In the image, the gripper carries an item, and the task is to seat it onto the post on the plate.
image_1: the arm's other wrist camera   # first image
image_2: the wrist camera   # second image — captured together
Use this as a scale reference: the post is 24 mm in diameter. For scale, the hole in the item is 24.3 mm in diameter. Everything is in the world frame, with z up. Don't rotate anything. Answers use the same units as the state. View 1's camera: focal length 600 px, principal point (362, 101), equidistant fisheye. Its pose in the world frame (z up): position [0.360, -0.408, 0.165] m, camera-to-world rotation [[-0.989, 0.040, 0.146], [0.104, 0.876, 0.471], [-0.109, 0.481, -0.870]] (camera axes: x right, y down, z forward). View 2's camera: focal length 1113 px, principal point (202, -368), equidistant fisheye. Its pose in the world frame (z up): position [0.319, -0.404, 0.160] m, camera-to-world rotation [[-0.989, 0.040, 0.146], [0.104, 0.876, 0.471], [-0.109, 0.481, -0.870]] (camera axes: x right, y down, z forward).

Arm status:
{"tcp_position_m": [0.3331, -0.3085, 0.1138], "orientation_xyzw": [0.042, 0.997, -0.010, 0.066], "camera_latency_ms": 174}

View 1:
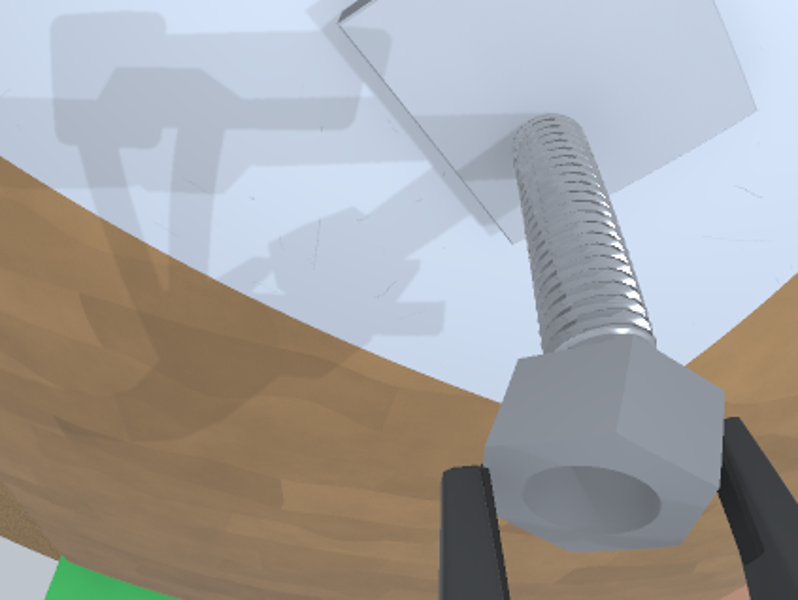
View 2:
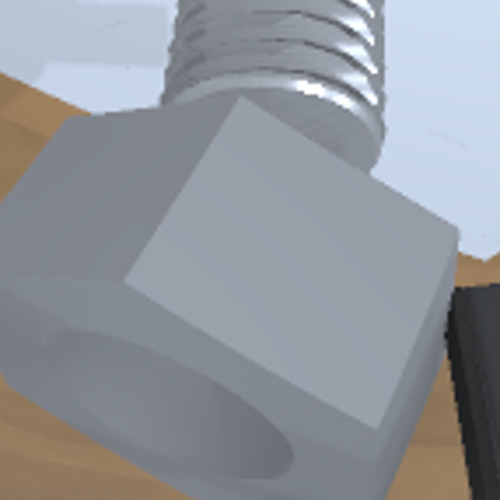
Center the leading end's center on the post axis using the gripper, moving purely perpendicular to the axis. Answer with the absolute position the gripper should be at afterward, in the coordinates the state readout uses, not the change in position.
[0.3331, -0.3086, 0.1138]

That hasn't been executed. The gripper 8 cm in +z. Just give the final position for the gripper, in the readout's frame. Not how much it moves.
[0.3331, -0.3085, 0.1938]
